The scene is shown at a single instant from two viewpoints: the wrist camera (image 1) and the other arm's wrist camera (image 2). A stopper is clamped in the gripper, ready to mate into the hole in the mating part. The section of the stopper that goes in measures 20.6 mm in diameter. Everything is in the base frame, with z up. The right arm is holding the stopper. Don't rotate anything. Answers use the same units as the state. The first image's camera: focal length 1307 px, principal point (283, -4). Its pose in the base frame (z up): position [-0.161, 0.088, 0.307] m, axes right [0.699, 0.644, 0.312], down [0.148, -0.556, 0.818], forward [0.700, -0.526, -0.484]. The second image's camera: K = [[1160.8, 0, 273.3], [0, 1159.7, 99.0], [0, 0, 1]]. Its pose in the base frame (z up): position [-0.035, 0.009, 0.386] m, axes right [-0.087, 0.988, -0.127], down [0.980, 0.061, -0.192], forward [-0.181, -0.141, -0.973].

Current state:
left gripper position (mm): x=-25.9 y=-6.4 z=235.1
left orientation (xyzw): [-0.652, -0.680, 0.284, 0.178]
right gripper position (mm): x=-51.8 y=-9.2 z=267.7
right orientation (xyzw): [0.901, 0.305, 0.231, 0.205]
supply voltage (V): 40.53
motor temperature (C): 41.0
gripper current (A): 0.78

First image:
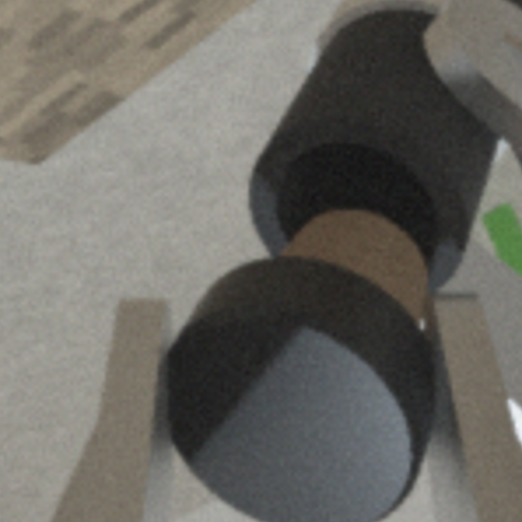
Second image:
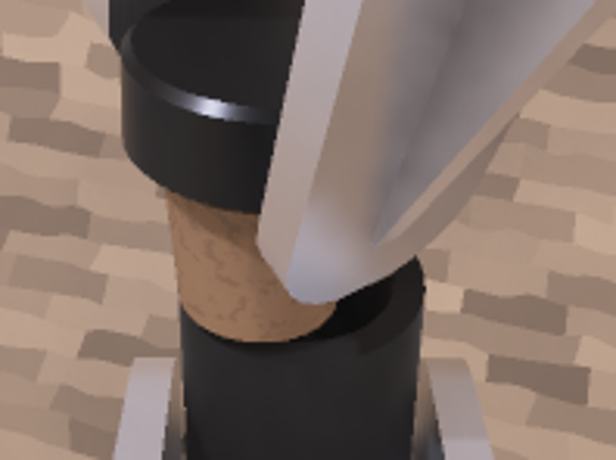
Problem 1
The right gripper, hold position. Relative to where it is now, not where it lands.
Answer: x=0.0 y=0.0 z=0.0
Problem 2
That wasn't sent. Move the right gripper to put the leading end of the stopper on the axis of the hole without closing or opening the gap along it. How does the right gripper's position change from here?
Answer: x=-3.4 y=4.0 z=-4.0
